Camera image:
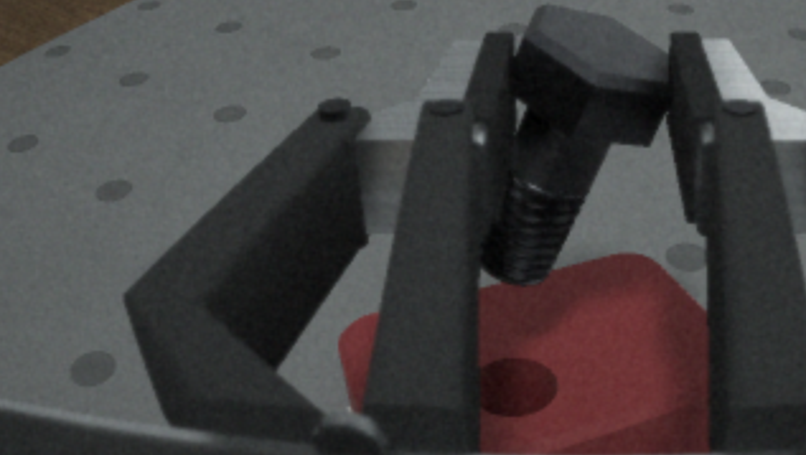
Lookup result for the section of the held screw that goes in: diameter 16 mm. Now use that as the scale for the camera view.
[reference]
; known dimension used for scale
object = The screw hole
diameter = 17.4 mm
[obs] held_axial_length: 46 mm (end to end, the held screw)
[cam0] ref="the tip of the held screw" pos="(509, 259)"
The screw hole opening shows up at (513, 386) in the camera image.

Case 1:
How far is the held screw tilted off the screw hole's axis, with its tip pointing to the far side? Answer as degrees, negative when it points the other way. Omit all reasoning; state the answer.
5

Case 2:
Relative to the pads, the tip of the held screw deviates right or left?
Left

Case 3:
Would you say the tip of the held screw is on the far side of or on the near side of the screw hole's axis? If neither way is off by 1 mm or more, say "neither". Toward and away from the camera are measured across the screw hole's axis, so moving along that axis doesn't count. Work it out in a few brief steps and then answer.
Tip at (509, 259), screw hole at (513, 386)
Gap along the axis ≈ 26.4 mm
Pushed straight in, it lands at (516, 367)
Its miss has a component of 18.9 px to the far side
Scale that way ≈ 3.31 px/mm
Offset = 18.9 / 3.31 = 5.7 mm
=> Far side

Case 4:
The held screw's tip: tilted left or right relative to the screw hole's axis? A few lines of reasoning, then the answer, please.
Tip at (509, 259)
30 mm back along its center line: (569, 125)
If it were straight, that would be at (502, 110)
The difference has a component of 65.2 px right
At about 5.97 px/mm, that's 65.2 / 5.97 = 10.9 mm
Its tail end leans asin(10.9 / 30) = 21° that way, so its tip points left
=> Left

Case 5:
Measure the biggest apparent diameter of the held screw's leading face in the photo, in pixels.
79 px

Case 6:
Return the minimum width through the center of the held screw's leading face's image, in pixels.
46 px

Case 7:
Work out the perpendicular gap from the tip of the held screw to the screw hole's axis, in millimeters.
5.8 mm
